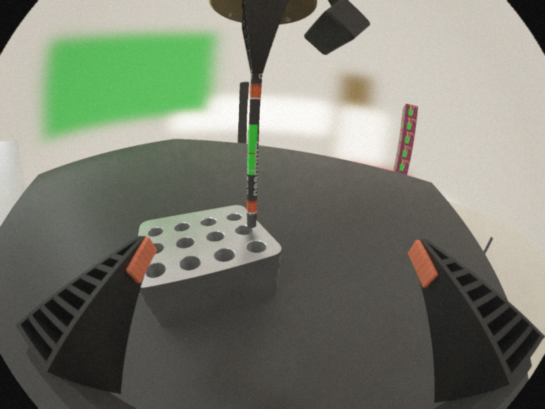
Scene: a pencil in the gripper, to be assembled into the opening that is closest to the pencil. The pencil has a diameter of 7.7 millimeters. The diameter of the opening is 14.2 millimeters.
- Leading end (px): [251, 226]
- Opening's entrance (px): [243, 229]
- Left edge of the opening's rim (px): [235, 229]
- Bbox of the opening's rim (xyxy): [235, 225, 252, 234]
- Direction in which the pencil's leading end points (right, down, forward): [-0.06, 0.91, 0.41]
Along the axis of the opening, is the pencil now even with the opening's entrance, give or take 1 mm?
No
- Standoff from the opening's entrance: 3.5 mm
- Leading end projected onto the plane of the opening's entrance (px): [251, 230]
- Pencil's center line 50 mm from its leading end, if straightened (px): [252, 163]
